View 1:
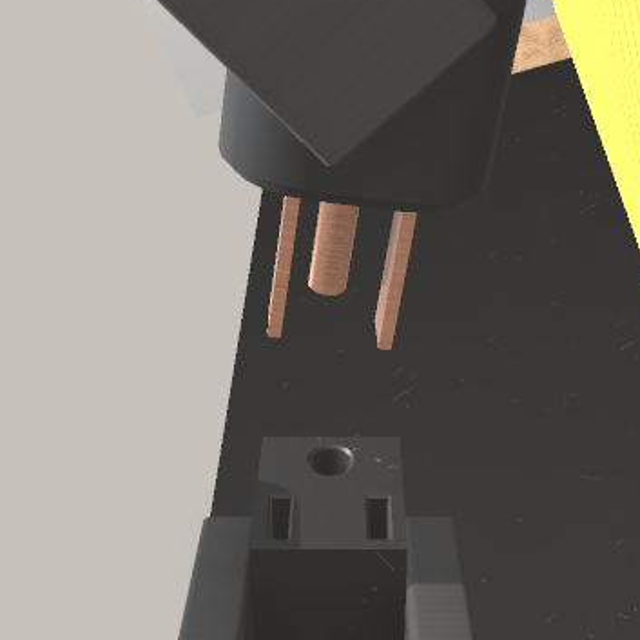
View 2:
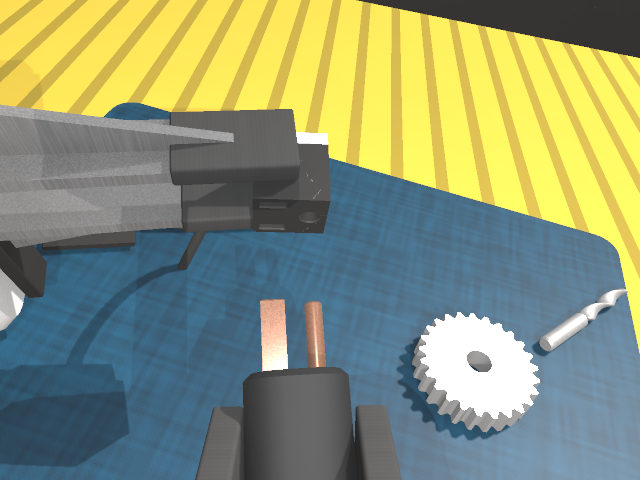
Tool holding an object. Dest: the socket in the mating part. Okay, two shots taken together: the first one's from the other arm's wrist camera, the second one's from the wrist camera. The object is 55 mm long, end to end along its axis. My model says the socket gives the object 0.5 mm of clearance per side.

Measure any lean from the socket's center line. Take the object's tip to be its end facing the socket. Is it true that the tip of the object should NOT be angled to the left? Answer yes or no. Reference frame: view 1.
yes
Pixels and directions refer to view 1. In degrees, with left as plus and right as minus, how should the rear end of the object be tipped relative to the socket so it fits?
+9°
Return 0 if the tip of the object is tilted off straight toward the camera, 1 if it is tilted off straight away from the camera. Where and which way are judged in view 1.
0
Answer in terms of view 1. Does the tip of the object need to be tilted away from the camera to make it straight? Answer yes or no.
yes
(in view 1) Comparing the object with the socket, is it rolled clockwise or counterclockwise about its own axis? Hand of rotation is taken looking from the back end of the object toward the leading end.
Counterclockwise
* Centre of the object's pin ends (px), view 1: [327, 310]
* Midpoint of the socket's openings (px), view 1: [329, 488]
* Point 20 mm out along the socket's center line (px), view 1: [328, 362]
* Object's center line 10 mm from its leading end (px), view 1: [339, 236]
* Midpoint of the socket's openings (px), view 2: [290, 216]
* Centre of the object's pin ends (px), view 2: [291, 303]
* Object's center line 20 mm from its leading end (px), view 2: [295, 379]
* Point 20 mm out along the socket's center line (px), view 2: [290, 279]
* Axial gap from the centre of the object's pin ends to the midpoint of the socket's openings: 27 mm
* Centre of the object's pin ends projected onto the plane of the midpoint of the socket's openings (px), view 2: [291, 216]
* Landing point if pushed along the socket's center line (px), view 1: [329, 487]
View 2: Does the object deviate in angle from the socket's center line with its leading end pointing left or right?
Left
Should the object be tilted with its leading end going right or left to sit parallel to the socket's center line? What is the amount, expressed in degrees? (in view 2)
3° right
